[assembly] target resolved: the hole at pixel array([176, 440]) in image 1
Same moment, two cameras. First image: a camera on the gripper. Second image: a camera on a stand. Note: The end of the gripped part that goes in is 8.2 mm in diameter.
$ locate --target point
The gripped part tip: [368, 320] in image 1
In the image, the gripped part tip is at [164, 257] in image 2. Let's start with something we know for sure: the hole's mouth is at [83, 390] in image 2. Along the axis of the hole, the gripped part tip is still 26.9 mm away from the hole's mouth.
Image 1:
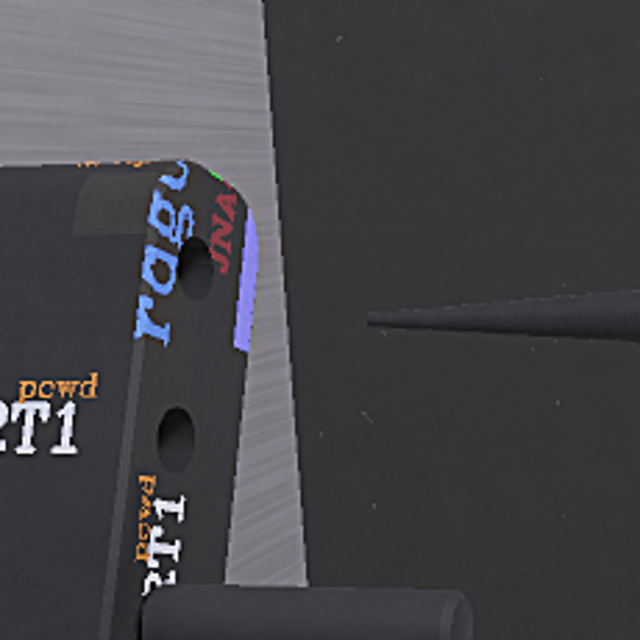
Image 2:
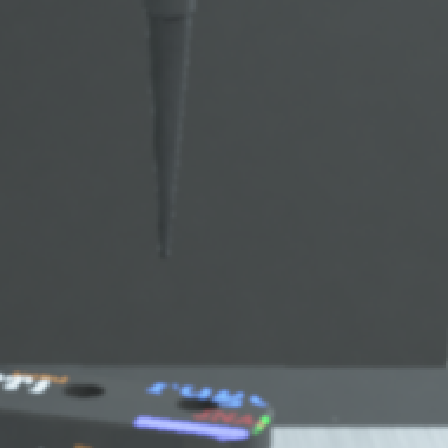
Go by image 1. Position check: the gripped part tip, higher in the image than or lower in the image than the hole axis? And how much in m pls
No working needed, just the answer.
higher, 0.0152 m
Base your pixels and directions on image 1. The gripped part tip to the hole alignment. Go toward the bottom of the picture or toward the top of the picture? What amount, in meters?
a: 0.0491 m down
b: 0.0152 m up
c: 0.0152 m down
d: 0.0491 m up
c
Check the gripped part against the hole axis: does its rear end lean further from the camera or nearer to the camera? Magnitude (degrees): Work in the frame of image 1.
further, 5°
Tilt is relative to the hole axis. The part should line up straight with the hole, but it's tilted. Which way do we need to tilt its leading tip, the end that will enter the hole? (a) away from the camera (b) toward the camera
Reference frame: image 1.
a
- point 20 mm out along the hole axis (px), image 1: [320, 440]
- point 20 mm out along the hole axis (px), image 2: [83, 289]
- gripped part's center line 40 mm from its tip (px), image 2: [167, 45]
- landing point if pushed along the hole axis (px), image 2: [162, 393]
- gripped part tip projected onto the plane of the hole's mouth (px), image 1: [173, 322]
